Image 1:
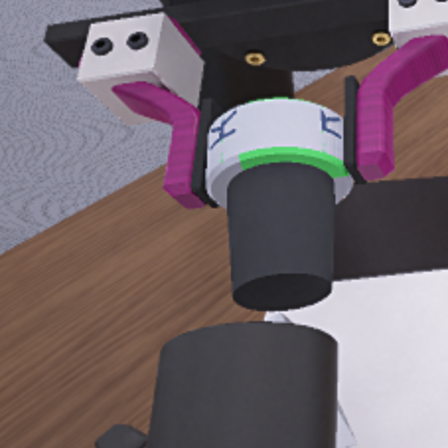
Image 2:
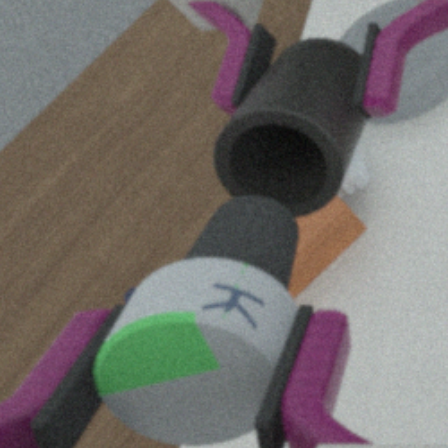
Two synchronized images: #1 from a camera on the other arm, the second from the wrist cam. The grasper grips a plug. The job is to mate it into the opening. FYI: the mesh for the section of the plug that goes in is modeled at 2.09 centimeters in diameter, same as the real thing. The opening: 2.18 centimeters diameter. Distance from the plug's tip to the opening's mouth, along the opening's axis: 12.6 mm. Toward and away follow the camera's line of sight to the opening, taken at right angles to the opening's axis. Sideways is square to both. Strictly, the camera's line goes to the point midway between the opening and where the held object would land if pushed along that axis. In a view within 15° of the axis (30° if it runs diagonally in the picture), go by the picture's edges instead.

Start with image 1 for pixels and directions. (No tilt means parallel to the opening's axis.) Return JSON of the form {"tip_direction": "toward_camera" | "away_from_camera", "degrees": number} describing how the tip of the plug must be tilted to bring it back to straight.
{"tip_direction": "away_from_camera", "degrees": 2}
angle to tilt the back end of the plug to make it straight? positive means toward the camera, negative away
+2°
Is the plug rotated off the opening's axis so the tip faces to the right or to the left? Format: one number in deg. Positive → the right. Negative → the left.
4
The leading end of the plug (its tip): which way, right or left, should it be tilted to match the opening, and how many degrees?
Left, 4°
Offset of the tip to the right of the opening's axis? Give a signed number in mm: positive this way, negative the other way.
5
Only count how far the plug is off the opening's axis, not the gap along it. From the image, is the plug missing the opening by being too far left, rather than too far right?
No
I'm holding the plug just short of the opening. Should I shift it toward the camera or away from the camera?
I should shift it toward the camera.
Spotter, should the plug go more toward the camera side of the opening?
Yes
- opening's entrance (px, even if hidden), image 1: (252, 348)
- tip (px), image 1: (283, 293)
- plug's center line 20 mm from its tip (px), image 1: (282, 202)
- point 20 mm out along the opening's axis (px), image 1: (261, 244)
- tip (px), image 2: (255, 231)
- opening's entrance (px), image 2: (278, 166)
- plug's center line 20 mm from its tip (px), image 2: (223, 305)
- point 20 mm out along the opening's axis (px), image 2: (244, 225)
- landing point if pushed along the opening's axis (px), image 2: (274, 194)
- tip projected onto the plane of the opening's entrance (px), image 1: (279, 358)
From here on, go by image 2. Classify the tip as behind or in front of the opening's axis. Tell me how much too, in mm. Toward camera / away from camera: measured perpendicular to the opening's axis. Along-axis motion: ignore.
7 mm behind
